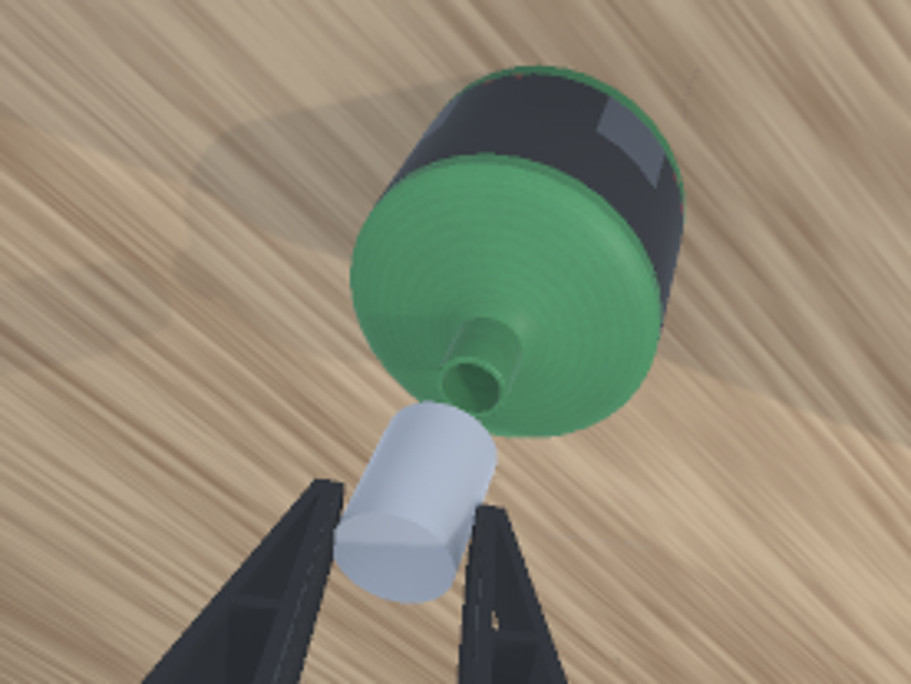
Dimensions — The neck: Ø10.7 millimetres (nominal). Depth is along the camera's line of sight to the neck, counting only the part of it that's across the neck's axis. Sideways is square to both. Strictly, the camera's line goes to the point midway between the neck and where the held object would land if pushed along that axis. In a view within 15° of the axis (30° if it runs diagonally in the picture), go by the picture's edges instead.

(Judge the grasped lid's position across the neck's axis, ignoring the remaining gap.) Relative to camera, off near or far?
Far
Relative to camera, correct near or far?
Near
